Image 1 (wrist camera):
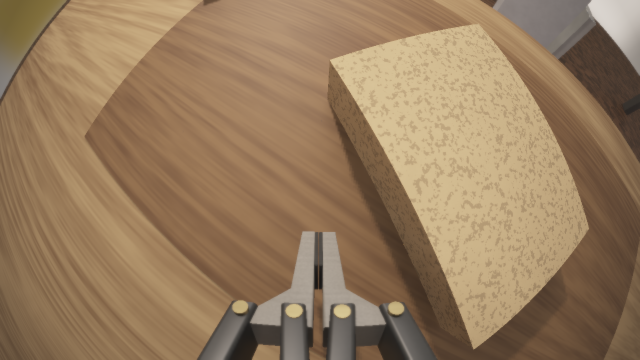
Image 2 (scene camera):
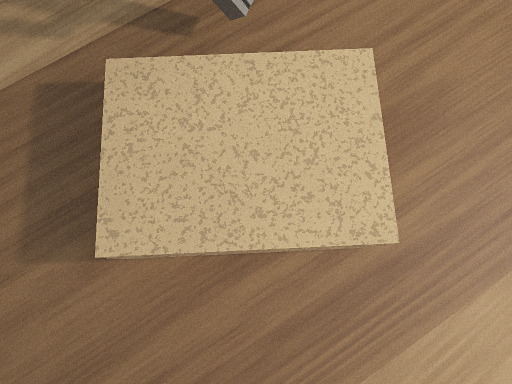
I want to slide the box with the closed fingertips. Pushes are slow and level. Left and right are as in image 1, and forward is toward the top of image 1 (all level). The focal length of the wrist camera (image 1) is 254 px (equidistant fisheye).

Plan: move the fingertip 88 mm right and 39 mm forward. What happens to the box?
It slides along with almost no turn.
